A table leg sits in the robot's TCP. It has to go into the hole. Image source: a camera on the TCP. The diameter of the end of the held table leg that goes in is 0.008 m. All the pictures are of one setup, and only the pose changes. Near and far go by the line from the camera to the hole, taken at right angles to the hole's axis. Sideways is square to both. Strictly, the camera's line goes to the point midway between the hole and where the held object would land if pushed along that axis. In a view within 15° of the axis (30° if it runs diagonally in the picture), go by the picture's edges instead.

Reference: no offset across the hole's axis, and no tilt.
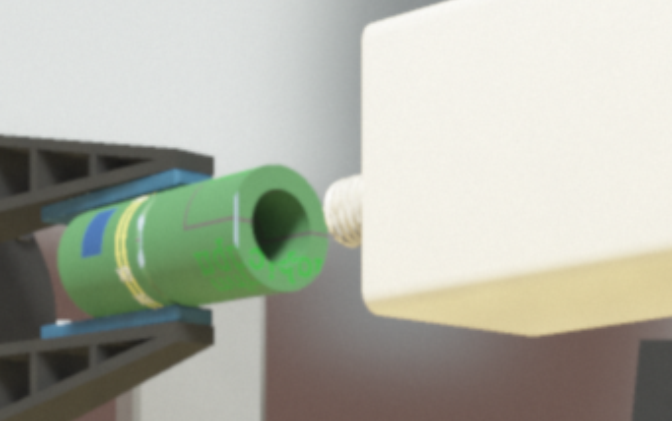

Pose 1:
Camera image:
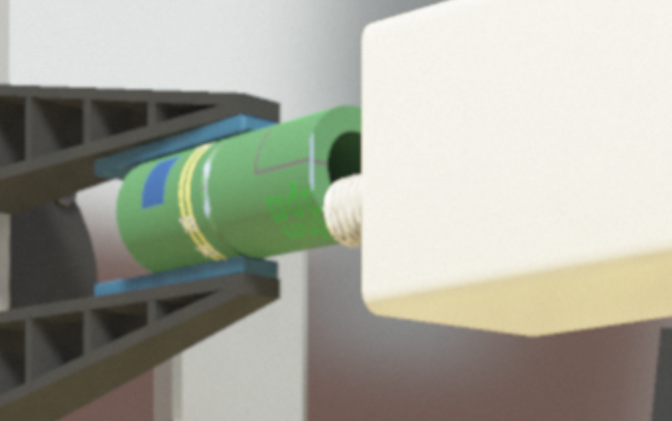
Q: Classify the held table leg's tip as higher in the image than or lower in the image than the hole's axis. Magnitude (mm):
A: 4.4 mm lower
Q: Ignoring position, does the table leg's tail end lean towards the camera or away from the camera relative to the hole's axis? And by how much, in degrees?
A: 0.0°
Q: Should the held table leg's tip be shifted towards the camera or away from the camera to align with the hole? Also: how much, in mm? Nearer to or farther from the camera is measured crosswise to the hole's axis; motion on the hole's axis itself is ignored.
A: 3.2 mm away
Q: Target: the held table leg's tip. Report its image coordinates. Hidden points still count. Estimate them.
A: x=347, y=213

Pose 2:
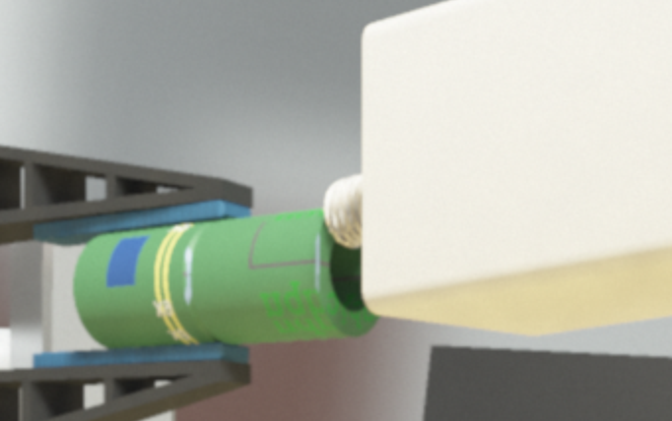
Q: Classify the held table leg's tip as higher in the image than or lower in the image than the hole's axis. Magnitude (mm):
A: 6.7 mm higher
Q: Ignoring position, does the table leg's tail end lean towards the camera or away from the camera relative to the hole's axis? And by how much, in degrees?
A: 12.0° towards
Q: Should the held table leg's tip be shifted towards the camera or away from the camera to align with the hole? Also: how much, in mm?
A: 1.9 mm away
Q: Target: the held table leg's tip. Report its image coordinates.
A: x=347, y=213

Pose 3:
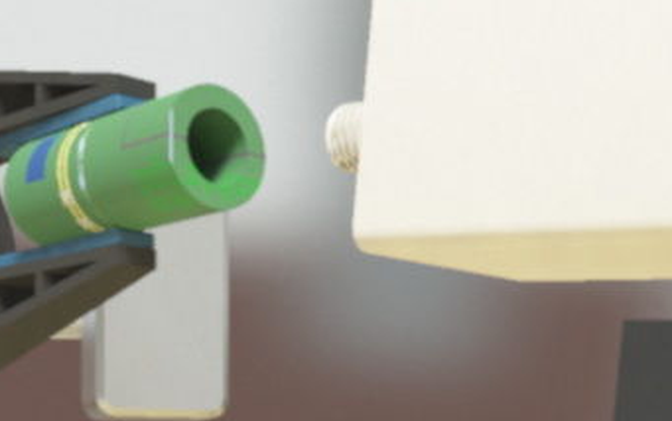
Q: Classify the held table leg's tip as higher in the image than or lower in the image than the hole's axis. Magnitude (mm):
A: 3.3 mm lower
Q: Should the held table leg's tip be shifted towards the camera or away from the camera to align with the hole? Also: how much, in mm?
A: 3.0 mm towards
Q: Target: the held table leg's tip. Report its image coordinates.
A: x=349, y=139

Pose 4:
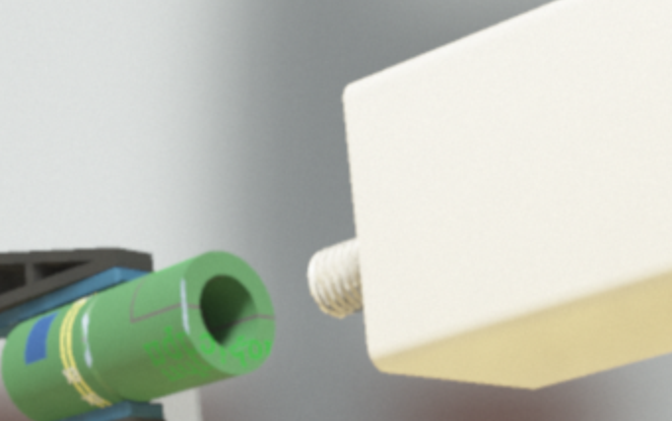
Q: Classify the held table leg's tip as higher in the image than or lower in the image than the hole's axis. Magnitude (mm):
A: 0.6 mm lower
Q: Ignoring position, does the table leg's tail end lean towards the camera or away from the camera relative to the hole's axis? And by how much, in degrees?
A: 0.0°
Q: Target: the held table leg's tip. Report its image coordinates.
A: x=331, y=284

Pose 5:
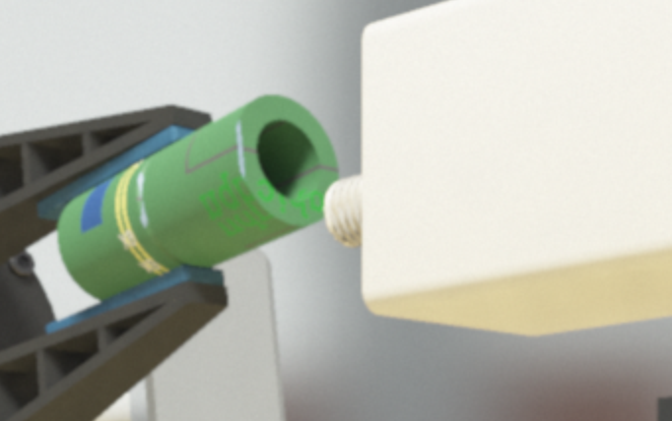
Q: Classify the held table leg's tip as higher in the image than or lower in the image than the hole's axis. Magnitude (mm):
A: 8.3 mm lower
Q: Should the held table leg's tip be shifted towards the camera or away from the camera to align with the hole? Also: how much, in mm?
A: 2.2 mm towards
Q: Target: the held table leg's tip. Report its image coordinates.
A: x=347, y=213

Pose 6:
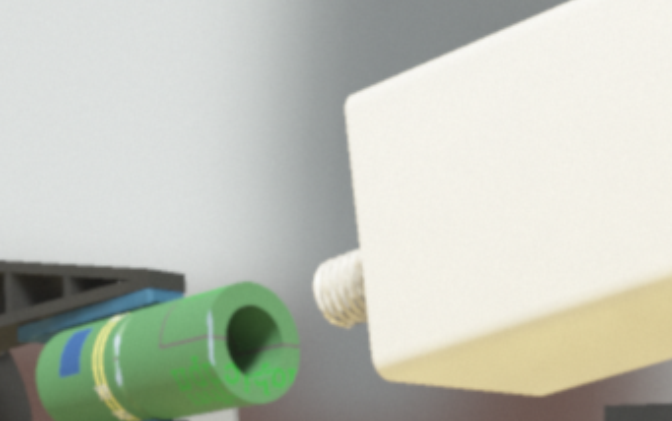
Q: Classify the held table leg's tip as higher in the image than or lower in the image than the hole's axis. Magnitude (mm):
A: 3.2 mm higher
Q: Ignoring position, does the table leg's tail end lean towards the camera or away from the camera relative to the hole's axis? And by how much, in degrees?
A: 2.3° away
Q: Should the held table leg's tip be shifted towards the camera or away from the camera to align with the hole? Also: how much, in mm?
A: 3.2 mm away
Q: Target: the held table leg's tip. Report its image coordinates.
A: x=337, y=294

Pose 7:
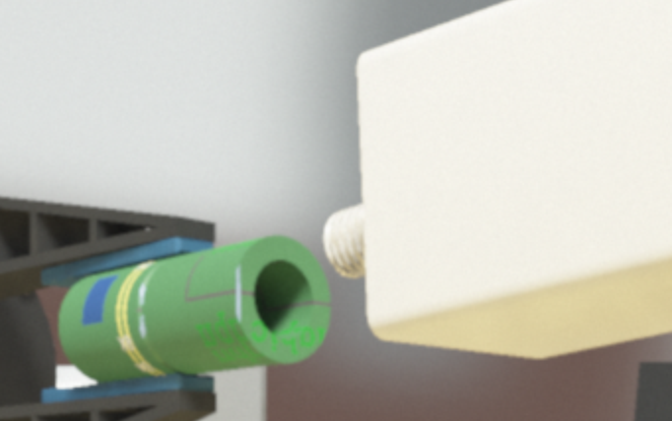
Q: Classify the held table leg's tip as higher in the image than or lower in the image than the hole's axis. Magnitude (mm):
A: 4.8 mm higher
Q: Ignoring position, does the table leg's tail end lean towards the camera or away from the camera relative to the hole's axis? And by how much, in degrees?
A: 0.8° away
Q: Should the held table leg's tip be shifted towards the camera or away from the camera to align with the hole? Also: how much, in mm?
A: 1.6 mm towards
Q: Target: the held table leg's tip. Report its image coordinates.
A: x=347, y=245
